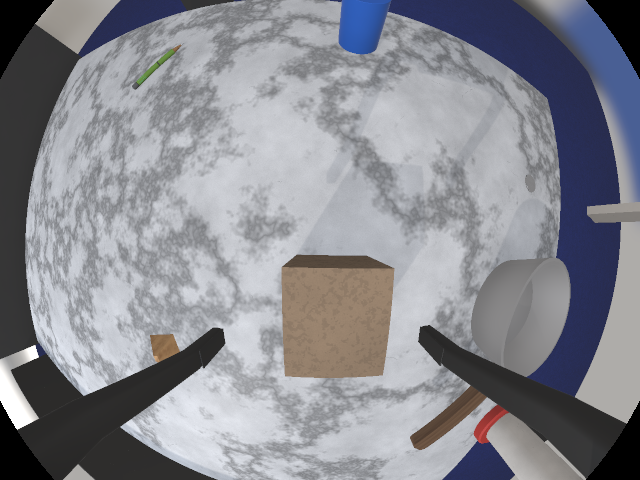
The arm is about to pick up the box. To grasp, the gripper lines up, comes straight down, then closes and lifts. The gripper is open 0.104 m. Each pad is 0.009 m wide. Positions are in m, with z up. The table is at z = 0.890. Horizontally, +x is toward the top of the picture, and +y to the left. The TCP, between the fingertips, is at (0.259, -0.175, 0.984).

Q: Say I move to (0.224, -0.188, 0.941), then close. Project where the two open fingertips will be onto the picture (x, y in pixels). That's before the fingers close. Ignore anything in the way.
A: (268, 354) and (405, 349)

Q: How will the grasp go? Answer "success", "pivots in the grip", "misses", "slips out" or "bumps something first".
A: success

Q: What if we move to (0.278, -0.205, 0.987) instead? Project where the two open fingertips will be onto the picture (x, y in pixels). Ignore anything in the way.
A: (274, 308) and (470, 297)

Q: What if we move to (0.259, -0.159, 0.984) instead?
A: (199, 332) and (391, 337)

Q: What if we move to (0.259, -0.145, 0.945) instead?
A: (209, 308) and (353, 313)

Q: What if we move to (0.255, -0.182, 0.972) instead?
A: (245, 334) and (421, 329)

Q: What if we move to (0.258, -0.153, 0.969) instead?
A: (203, 323) and (373, 328)

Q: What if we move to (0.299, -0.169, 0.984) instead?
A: (207, 263) and (414, 261)

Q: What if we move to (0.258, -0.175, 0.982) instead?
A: (226, 336) and (416, 334)

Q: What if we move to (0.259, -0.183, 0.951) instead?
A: (254, 316) and (409, 312)
